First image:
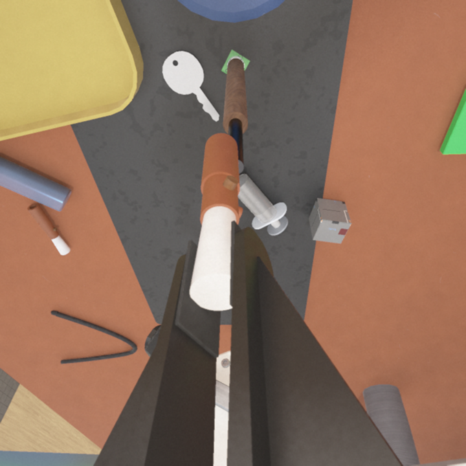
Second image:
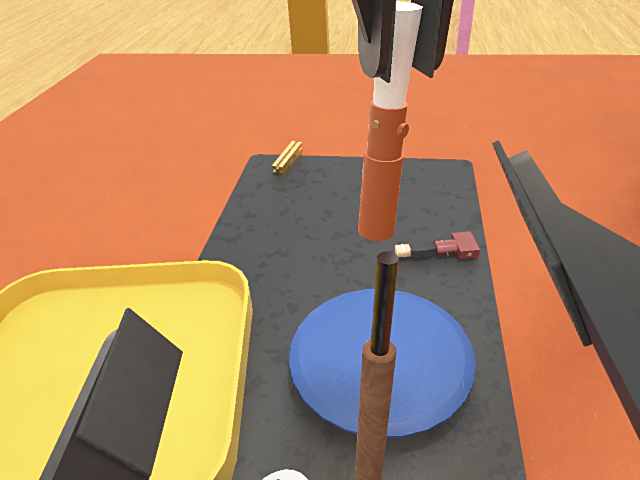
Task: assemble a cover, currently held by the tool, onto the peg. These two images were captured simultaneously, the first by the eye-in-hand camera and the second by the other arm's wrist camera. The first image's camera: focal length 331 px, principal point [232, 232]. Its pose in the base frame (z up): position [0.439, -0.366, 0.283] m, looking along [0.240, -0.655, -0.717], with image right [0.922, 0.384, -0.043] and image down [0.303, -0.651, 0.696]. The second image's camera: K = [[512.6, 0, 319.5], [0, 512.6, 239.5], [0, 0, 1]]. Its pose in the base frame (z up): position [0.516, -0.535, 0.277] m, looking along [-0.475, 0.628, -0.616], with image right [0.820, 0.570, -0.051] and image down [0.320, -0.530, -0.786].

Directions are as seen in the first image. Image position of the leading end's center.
[221, 148]
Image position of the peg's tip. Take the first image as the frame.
[235, 167]
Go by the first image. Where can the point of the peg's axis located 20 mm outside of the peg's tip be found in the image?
[235, 197]
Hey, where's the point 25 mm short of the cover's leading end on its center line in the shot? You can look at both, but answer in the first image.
[220, 186]
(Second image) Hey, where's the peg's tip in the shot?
[387, 257]
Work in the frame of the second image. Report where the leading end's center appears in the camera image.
[375, 231]
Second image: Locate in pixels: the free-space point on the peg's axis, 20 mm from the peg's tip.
[393, 199]
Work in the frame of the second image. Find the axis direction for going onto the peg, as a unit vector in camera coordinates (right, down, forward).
[0.00, 0.82, 0.57]
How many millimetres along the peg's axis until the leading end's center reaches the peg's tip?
2.8 mm
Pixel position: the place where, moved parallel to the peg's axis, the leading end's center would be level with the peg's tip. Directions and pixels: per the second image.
[375, 239]
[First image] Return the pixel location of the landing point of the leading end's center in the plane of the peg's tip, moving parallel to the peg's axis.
[221, 144]
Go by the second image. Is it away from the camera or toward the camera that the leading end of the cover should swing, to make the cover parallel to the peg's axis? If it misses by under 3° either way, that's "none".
none
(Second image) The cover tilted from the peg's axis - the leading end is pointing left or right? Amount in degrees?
Left, 1°
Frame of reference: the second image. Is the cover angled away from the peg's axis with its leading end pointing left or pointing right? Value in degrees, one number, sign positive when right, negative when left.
-1
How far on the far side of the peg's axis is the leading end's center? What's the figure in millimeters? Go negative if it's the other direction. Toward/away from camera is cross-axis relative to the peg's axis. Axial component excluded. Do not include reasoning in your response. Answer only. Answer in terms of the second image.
+9.2
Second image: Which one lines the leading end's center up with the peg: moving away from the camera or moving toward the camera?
Toward
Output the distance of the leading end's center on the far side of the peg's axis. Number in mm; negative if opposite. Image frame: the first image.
-8.7
